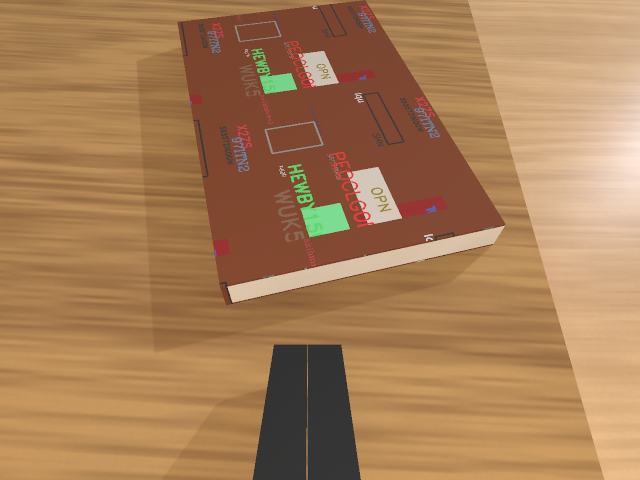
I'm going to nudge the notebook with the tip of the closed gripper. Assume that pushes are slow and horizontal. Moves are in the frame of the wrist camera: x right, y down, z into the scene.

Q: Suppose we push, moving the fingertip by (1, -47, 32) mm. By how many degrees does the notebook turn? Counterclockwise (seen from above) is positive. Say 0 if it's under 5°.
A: 0

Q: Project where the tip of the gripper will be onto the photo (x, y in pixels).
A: (311, 205)

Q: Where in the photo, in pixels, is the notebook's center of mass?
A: (311, 117)
